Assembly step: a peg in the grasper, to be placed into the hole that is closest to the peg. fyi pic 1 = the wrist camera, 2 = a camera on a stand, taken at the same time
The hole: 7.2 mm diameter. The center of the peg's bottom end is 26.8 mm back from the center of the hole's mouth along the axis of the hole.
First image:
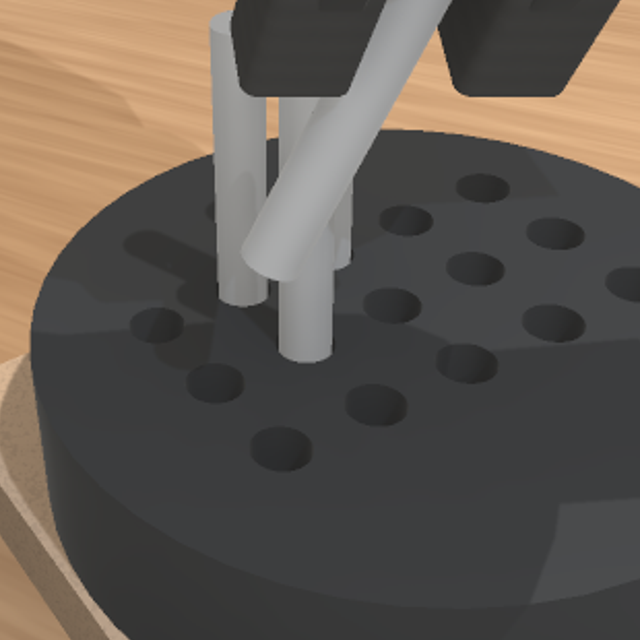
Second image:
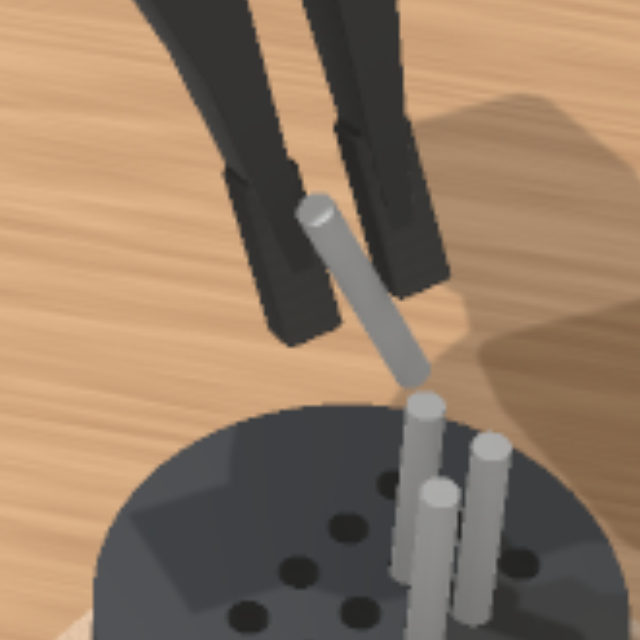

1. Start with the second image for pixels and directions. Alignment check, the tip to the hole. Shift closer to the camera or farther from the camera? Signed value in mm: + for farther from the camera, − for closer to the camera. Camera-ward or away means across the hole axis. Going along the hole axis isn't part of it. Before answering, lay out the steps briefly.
The second image: tip at [412, 372], hole at [396, 485]
The first image: tip at [269, 261], hole at [281, 448]
Let g be the gap along the axis, d the offset away from the second image's camera, and s the offset to the right in the second image
s ≈ 0.9 mm
In the second image it looks 18.7 mm out along the axis: 0.67 g + 0.74 d = 18.7
In the first image it looks 18.7 mm out along the axis: 0.71 g - 0.66 d + 0.24 s = 18.7
Solving: g = 26.9 mm, d = 0.9 mm
Final answer: -0.9
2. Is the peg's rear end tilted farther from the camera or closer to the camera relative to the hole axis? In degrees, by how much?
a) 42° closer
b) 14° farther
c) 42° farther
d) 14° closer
d
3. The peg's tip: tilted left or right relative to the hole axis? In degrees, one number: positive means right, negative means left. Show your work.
Tip at [412, 372]
30 mm back along its center line: [354, 274]
If it were straight, that would be at [425, 240]
The difference has a component of 67.2 px left
At about 6.3 px/mm, that's 67.2 / 6.3 = 10.7 mm
Its rear end leans asin(10.7 / 30) = 21° that way, so its tip points right
Final answer: 21
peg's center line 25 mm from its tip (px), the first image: [382, 51]
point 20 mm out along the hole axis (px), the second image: [404, 403]
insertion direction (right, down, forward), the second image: [-0.02, 0.73, 0.69]
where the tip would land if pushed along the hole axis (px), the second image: [402, 482]
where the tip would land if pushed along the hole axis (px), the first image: [271, 450]
